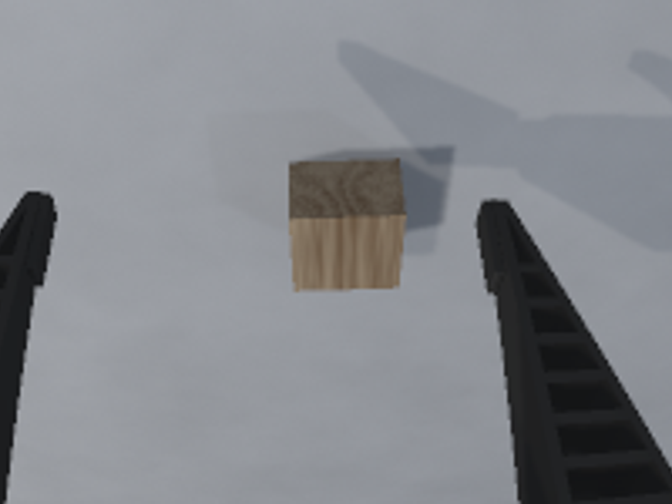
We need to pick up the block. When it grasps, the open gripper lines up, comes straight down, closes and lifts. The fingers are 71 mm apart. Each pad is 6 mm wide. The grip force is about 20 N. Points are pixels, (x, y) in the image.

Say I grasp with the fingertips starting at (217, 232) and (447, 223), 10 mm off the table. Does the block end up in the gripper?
Yes.
